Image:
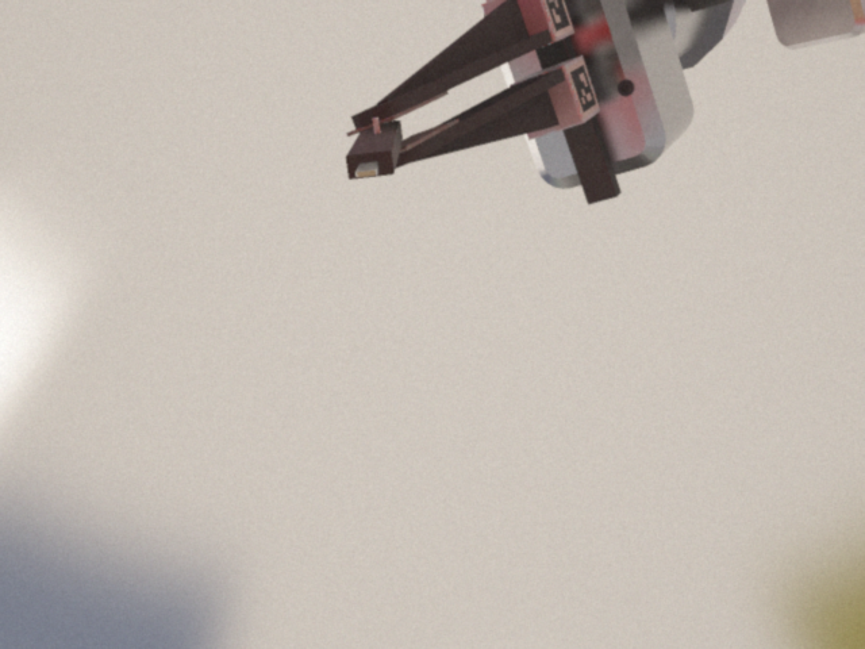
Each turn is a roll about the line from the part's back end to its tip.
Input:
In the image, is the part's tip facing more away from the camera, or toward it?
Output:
toward

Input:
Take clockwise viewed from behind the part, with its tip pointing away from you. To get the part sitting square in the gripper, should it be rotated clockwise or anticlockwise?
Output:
clockwise
